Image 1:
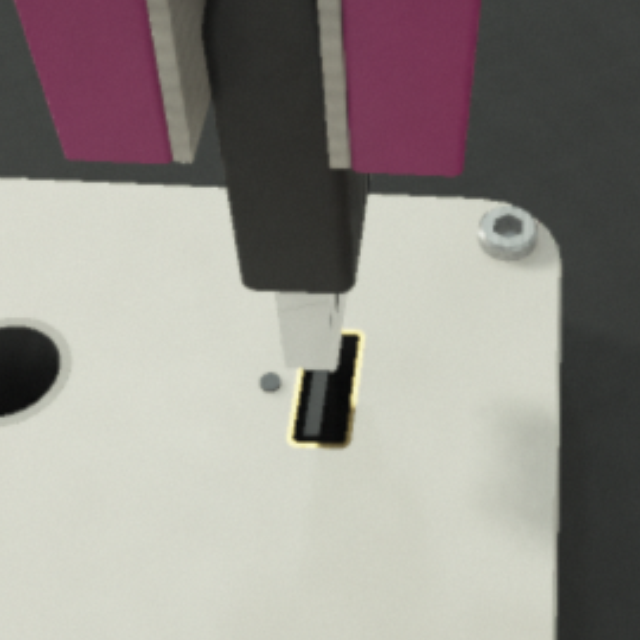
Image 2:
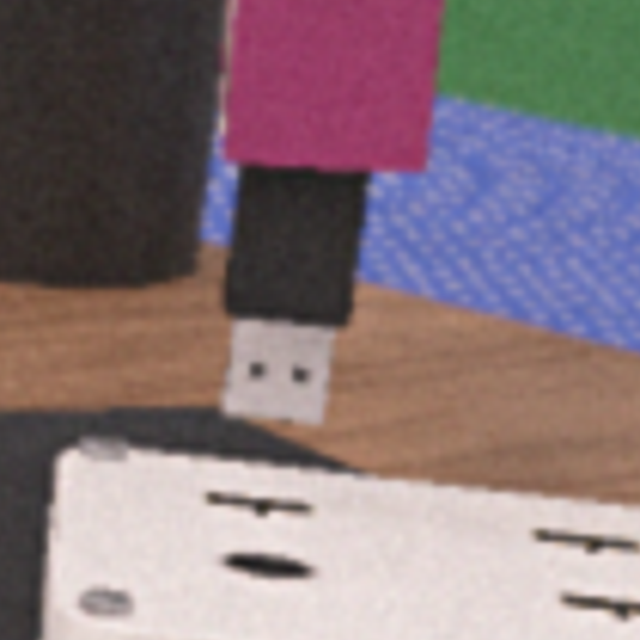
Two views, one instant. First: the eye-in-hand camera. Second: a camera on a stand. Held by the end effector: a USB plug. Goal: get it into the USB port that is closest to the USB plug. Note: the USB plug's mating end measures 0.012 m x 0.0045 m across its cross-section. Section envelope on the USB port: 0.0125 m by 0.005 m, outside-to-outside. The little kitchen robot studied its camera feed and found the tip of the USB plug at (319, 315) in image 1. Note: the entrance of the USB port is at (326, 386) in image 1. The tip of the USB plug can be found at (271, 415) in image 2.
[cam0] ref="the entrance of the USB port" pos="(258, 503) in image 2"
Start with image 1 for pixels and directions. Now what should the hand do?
It's lined up and straight, so slide it straight in.
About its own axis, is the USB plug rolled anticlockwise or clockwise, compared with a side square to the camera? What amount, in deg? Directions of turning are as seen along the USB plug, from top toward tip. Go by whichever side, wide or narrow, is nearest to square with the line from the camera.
clockwise, 12 deg
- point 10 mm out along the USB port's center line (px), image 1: (319, 320)
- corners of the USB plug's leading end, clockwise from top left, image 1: (302, 261), (352, 263), (336, 372), (284, 369)
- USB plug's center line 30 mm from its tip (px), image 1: (291, 64)
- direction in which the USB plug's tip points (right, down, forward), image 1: [0.00, 0.72, 0.69]
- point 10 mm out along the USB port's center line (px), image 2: (270, 422)
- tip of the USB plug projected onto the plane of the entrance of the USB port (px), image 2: (259, 503)
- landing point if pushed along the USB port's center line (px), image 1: (326, 387)
